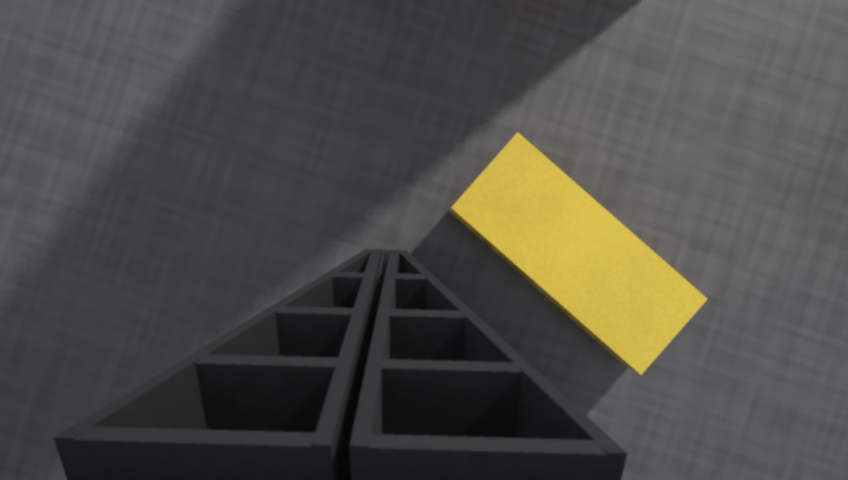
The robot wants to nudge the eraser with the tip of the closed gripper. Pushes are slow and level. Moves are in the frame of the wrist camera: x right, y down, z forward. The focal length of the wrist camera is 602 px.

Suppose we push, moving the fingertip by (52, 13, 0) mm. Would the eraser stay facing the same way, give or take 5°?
No.

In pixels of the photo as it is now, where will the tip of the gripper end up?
(623, 345)

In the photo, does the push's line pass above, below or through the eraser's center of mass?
Below it

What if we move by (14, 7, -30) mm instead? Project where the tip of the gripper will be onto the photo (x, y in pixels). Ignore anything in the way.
(459, 340)
